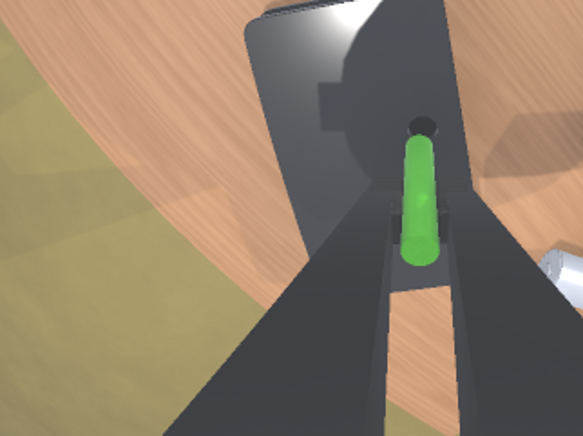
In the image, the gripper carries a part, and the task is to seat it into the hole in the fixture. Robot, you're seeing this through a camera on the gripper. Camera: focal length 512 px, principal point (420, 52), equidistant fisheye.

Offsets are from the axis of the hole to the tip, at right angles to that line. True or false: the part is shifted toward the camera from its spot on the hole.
False

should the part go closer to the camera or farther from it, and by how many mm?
closer to the camera, 3.4 mm

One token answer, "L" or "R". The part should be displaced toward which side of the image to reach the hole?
R

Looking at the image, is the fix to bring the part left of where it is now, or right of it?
The fix is to bring it right.

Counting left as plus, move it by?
-1.3 mm
